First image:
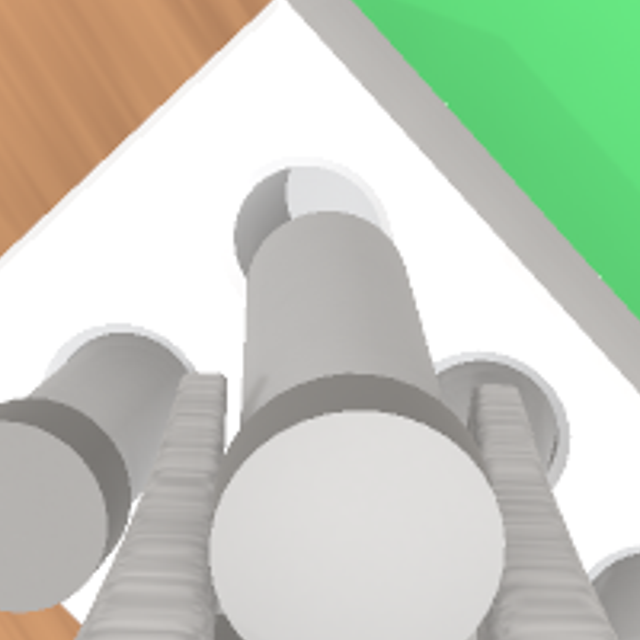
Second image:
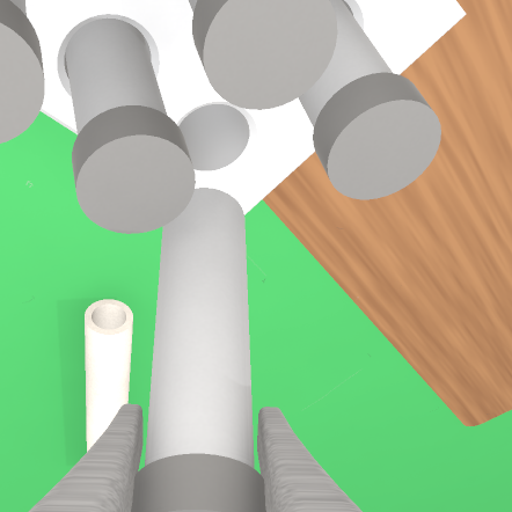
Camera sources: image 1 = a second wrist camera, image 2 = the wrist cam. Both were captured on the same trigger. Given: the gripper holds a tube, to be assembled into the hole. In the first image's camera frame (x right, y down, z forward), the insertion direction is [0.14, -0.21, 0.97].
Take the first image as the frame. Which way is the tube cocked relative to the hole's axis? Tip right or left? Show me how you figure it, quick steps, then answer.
Tip at (327, 288)
50 mm back along its center line: (344, 434)
If it were straight, that would be at (221, 416)
The difference has a component of 120.3 px right
At about 11.48 px/mm, that's 120.3 / 11.48 = 10.5 mm
Its tail end leans asin(10.5 / 50) = 12° that way, so its tip points left
Final answer: Left
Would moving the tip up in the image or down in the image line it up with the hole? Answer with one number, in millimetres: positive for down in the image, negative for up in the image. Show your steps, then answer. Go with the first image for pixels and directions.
Tip at (327, 288), hole at (305, 243)
Gap along the axis ≈ 25.9 mm
Pushed straight in, it lands at (366, 242)
Its miss has a component of 3.0 px up in the image
Scale that way ≈ 7.94 px/mm
Offset = 3.0 / 7.94 = 0.4 mm
Final answer: 0.4
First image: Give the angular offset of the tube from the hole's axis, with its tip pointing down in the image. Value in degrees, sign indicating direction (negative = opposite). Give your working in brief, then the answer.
Tip at (327, 288)
50 mm back along its center line: (344, 434)
If it were straight, that would be at (221, 416)
The difference has a component of 17.1 px down in the image
At about 11.23 px/mm, that's 17.1 / 11.23 = 1.5 mm
Its tail end leans asin(1.5 / 50) = 2° that way, so its tip points up in the image
Final answer: -2
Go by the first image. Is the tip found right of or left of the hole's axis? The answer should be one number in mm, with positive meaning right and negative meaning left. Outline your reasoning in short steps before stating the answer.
Tip at (327, 288), hole at (305, 243)
Gap along the axis ≈ 25.9 mm
Pushed straight in, it lands at (366, 242)
Its miss has a component of 60.6 px right
Scale that way ≈ 7.98 px/mm
Offset = 60.6 / 7.98 = 7.6 mm
Final answer: 7.6
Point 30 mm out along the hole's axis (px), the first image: (252, 297)
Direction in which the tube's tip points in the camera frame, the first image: [-0.07, -0.24, 0.97]
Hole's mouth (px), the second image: (213, 142)
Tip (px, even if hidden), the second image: (204, 218)
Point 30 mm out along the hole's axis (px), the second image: (241, 222)
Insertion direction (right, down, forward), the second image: [-0.18, -0.76, 0.62]
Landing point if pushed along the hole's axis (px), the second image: (182, 149)
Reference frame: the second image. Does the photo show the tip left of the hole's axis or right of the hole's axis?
Left
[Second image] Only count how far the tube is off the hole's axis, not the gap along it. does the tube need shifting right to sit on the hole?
yes
